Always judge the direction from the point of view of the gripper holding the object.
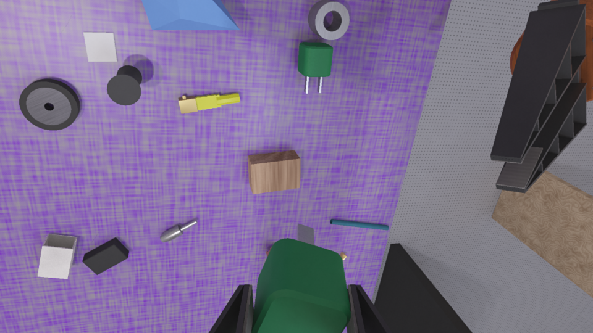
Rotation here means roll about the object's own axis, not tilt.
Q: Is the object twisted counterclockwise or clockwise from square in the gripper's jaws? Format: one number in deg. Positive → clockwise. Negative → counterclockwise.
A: 21
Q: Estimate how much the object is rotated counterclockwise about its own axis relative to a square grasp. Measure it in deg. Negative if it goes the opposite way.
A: -21
